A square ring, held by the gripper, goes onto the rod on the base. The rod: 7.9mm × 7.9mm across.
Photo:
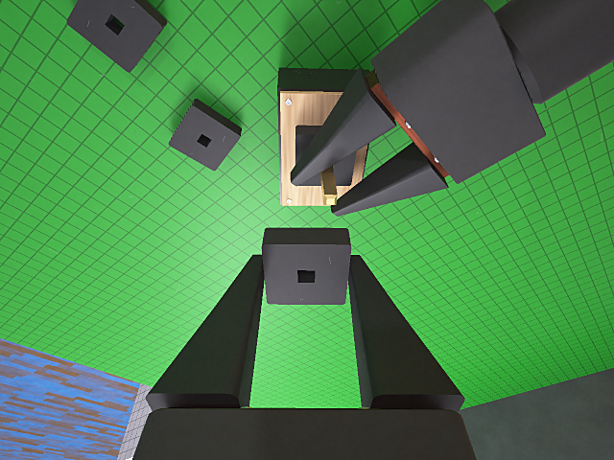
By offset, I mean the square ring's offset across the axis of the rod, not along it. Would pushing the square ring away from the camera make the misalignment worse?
Yes

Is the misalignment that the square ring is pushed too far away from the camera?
Yes

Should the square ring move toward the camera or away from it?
toward

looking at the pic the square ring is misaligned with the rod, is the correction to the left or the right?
to the right

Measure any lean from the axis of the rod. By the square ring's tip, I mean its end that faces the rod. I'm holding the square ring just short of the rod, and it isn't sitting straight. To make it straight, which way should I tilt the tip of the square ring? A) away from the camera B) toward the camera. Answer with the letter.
B
